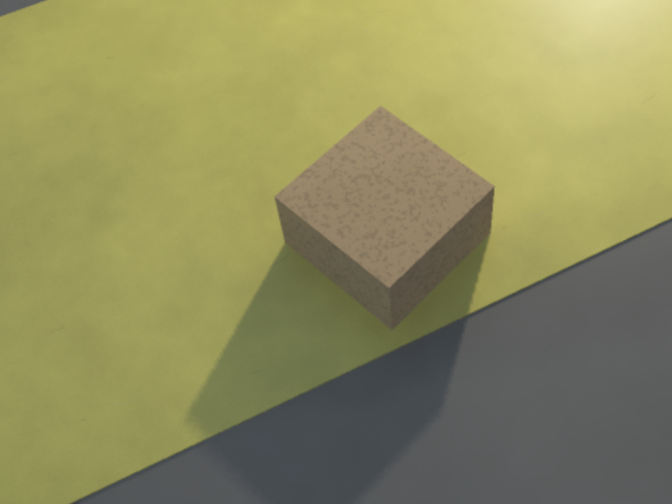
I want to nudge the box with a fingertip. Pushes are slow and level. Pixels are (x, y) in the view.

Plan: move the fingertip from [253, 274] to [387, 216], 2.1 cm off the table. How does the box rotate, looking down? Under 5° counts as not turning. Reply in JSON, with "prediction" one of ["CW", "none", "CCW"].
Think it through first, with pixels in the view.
In the view, it goes mostly right.
The center of mass is at [386, 215].
The push's line passes through the center of mass.
Pushing right, through the center of mass, slides it with almost no turn.
Answer: {"prediction": "none"}
